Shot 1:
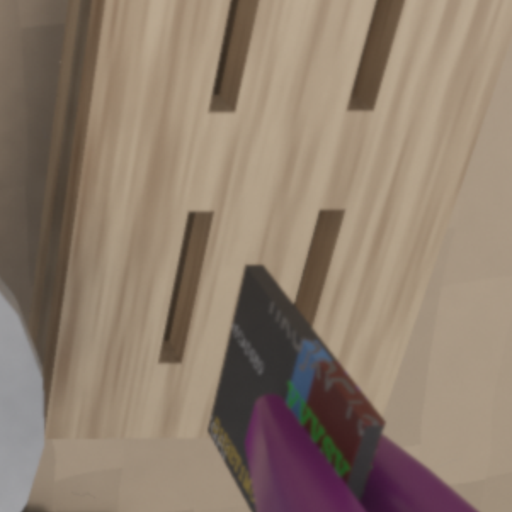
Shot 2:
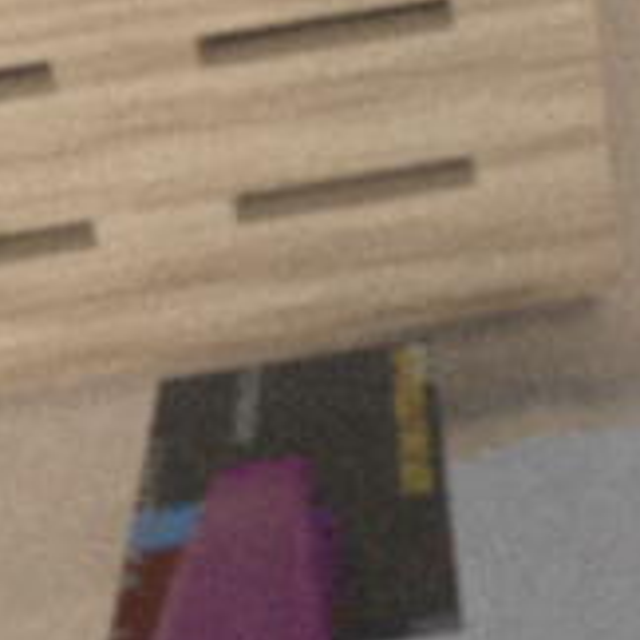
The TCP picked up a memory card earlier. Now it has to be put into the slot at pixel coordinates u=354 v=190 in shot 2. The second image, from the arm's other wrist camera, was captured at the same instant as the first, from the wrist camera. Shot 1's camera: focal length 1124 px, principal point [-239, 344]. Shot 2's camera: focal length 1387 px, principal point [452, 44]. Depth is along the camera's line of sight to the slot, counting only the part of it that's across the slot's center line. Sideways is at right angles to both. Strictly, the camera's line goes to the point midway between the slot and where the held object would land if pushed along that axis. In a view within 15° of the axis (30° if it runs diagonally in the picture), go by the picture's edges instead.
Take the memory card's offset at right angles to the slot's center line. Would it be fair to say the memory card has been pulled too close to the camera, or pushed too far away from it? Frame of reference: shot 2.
pushed

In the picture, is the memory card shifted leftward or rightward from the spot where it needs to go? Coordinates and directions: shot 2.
It's shifted leftward.
